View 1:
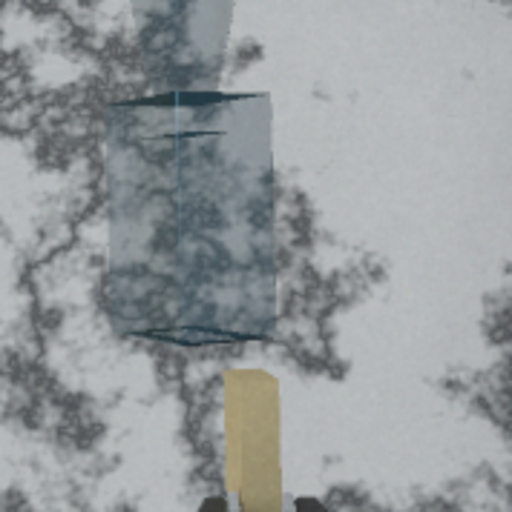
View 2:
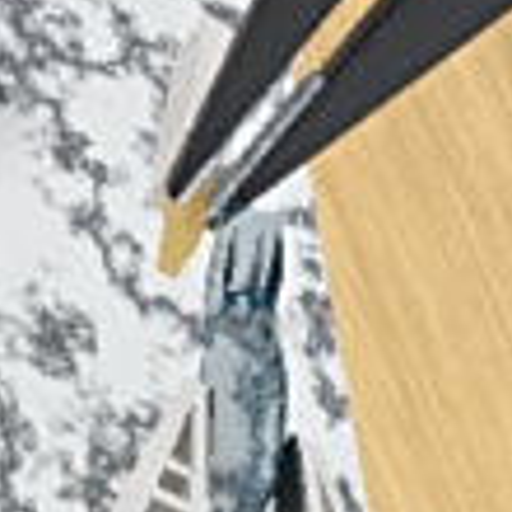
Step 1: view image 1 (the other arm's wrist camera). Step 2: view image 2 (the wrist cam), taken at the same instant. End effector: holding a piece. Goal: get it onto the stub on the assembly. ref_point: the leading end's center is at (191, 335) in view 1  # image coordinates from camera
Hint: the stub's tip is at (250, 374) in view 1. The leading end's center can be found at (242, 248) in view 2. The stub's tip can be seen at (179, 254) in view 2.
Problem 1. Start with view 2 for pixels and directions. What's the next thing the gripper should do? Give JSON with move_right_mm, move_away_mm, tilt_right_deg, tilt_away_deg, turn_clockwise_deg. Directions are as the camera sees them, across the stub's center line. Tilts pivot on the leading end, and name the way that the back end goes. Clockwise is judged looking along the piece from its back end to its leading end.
{"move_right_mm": -10.8, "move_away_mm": 4.5, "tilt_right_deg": 0, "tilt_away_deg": 1, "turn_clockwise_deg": 20}
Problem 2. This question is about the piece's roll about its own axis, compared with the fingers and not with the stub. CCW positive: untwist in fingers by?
-19°
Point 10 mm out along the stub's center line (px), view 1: (248, 280)
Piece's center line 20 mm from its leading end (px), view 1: (185, 128)
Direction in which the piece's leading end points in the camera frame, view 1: [0.03, 1.00, 0.01]
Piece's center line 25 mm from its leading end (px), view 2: (241, 313)
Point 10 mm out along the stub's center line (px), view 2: (175, 278)
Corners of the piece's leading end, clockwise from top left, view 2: (222, 199), (282, 212), (261, 294), (203, 282)
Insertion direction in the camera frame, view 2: [0.00, -0.44, 0.90]
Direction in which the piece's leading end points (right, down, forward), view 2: [-0.01, -0.44, 0.90]
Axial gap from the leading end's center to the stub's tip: 5.4 mm
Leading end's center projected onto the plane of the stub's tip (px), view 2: (242, 235)
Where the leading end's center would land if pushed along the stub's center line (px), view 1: (192, 390)
